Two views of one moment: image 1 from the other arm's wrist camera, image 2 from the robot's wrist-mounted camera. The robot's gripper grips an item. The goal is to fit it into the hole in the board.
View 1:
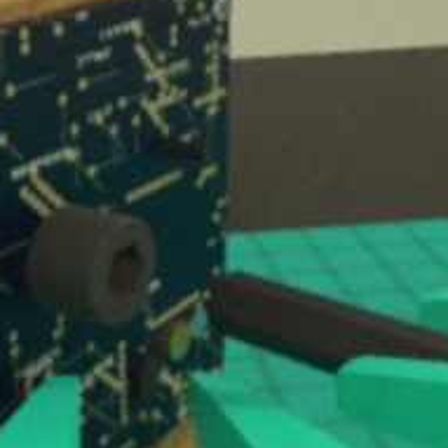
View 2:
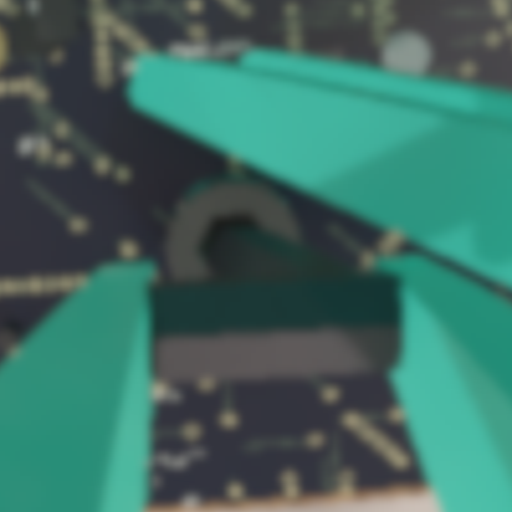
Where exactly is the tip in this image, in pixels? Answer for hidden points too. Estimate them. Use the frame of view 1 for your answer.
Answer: (222, 299)
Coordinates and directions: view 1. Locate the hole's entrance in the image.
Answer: (125, 273)
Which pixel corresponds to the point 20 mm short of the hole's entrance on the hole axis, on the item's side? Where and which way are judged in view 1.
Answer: (236, 301)
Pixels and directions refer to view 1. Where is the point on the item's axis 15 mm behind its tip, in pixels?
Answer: (307, 328)
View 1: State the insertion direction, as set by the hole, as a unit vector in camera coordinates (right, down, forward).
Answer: [-0.80, -0.24, 0.55]
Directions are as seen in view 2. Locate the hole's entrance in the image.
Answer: (234, 247)
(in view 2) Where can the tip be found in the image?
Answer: (243, 262)
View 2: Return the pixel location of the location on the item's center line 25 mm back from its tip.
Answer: (285, 287)
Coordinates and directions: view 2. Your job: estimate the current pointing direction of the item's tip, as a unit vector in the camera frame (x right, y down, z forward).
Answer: [-0.15, -0.07, 0.99]
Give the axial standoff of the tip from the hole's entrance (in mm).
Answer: 18.1
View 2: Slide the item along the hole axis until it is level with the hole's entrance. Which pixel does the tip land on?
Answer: (240, 247)
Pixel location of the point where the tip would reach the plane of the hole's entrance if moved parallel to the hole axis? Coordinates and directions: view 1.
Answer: (122, 274)
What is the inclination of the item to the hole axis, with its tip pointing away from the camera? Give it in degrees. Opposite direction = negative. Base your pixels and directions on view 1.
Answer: 8
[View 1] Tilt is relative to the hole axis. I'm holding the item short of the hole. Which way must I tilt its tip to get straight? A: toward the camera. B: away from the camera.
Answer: A
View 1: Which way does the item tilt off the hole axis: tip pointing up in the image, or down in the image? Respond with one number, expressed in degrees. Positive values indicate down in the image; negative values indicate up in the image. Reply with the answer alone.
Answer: -4
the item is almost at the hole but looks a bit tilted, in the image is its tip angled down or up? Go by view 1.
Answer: its tip is angled up.
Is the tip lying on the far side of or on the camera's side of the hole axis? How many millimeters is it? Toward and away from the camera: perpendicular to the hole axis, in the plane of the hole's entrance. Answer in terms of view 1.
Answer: 0.6 mm to the camera's side
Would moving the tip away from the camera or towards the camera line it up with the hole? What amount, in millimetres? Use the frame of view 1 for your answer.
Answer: 0.6 mm away
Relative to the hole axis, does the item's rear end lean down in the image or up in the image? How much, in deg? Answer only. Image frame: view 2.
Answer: 0 degrees
